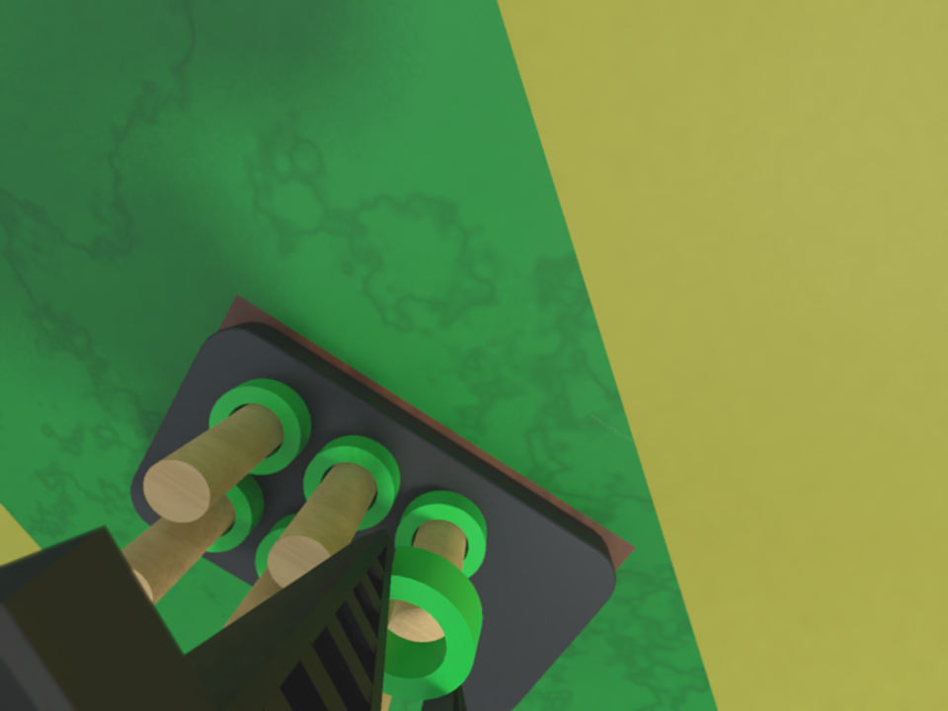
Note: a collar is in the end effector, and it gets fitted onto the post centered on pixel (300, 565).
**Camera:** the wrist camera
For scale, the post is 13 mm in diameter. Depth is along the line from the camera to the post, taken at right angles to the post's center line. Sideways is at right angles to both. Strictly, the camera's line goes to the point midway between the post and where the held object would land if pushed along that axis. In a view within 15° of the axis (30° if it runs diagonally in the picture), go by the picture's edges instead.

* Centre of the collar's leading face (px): (413, 605)
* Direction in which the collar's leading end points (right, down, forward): [0.19, -0.27, 0.94]
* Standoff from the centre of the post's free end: 11.9 mm
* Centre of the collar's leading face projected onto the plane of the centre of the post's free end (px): (425, 560)
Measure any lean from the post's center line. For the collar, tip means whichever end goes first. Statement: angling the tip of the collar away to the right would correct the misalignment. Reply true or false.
false
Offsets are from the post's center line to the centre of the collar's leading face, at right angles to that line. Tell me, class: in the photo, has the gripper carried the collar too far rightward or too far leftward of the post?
It has carried it too far rightward.
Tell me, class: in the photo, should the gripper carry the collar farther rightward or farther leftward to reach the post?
It should carry it farther leftward.
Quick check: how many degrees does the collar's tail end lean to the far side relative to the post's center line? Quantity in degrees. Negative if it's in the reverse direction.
5.2
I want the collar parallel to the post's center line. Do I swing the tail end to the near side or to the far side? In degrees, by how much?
Near side, 5.2°
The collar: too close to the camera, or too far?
Too close
